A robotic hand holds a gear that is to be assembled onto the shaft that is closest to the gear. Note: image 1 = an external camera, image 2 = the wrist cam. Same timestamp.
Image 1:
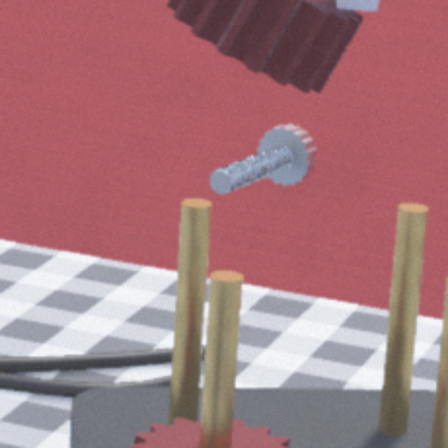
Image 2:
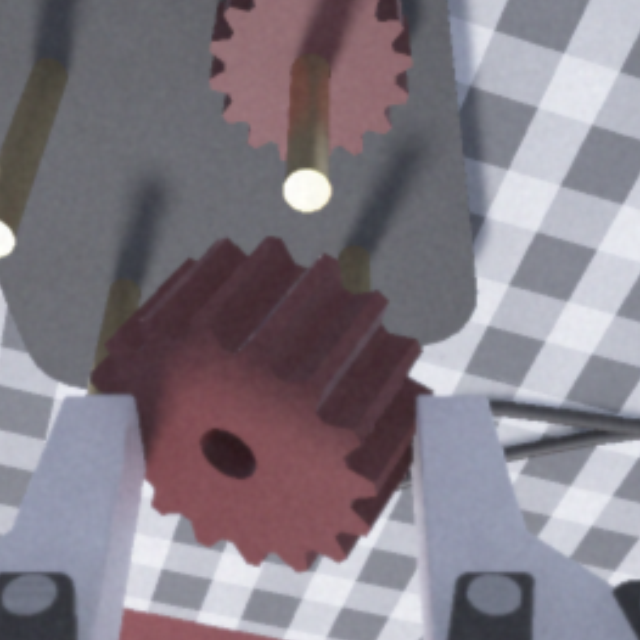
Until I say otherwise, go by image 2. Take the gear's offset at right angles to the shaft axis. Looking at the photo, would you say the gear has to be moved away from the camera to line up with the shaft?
Yes

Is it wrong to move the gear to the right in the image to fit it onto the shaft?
No

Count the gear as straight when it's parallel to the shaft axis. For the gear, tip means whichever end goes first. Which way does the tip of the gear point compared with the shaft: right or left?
Right

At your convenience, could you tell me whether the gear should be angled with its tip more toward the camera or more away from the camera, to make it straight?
Away

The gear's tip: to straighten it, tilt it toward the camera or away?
Away, by 2°.
